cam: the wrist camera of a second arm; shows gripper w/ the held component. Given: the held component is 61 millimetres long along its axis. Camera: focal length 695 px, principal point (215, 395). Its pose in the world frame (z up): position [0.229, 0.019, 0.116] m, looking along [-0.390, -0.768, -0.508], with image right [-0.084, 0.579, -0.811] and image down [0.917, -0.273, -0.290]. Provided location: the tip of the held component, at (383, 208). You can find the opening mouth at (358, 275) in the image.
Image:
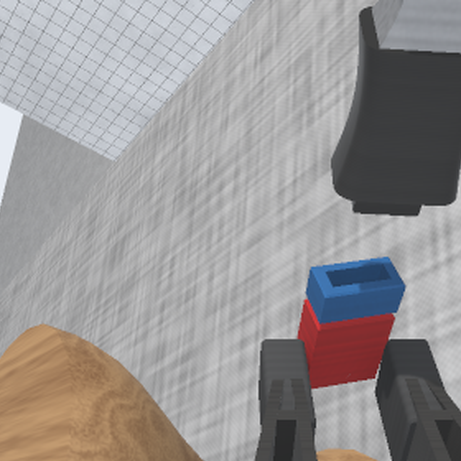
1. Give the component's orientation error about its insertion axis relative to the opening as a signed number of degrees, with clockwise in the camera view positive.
16°

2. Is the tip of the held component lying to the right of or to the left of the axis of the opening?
Right

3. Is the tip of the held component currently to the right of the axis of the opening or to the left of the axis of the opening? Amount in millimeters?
Right, 1.4 mm

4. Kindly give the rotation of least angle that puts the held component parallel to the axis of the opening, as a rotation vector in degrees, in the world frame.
[0, 0, 1]

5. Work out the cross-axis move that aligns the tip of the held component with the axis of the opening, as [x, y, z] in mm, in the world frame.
[0.5, -0.8, 1.3]

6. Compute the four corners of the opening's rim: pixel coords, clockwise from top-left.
(325, 271), (382, 263), (391, 278), (332, 287)

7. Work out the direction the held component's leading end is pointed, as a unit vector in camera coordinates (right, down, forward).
[-0.04, 0.61, 0.79]

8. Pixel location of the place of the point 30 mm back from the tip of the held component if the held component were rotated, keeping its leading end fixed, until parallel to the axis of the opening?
(430, 37)

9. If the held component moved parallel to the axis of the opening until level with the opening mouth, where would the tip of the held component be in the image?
(365, 274)
